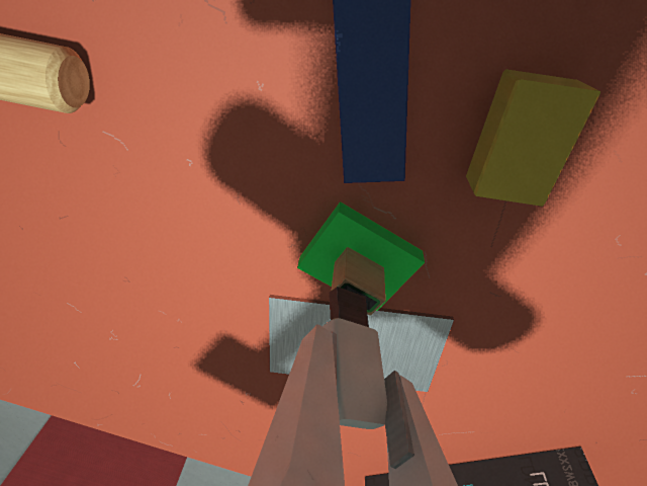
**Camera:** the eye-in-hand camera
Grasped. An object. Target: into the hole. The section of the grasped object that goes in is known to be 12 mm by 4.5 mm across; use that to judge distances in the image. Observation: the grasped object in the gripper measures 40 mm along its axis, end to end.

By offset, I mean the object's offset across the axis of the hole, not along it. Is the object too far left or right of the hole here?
left
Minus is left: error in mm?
-4 mm
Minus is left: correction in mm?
4 mm
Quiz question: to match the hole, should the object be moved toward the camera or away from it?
Away from it
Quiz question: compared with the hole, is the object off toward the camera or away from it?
Toward it
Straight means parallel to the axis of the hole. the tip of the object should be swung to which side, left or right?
right
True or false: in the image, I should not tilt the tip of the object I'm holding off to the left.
True
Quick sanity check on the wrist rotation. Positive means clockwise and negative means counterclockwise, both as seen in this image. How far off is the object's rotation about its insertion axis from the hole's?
6°
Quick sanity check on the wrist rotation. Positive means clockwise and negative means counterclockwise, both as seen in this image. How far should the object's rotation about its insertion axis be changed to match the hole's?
-6°
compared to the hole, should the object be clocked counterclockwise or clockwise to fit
counterclockwise
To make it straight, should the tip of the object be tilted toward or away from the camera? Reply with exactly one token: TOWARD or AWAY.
AWAY
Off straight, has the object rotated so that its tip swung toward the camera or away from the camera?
Toward the camera
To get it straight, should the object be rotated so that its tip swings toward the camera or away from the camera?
Away from the camera
